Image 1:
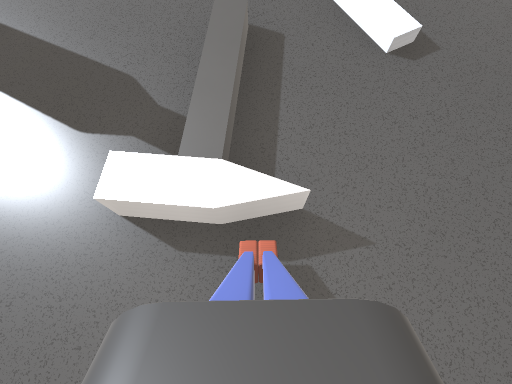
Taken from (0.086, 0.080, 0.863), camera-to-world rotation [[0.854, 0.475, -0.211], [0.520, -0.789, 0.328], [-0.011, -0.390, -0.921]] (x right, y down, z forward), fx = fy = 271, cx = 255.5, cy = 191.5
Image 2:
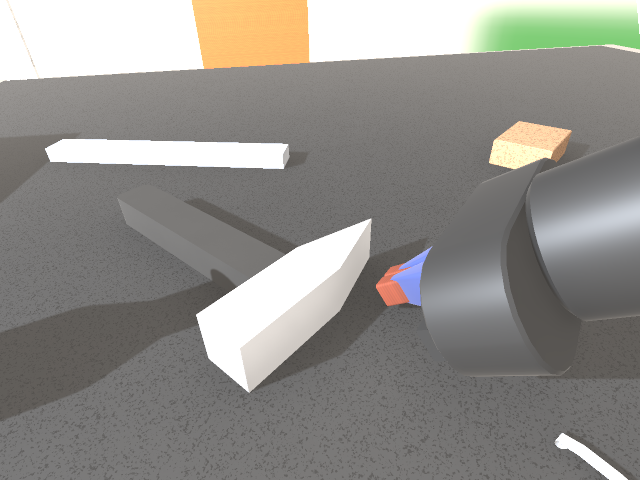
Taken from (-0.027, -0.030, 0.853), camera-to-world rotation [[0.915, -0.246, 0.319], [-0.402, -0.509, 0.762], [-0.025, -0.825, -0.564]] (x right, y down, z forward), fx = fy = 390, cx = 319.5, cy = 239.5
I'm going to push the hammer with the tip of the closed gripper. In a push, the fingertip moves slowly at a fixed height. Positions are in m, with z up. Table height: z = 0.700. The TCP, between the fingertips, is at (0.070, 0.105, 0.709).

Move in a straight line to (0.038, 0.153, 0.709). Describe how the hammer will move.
It slides, and turns counterclockwise by about 35° (seen from above).

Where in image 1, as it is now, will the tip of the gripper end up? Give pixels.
(253, 160)

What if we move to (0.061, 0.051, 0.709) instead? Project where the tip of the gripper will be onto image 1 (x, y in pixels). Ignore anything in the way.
(187, 332)
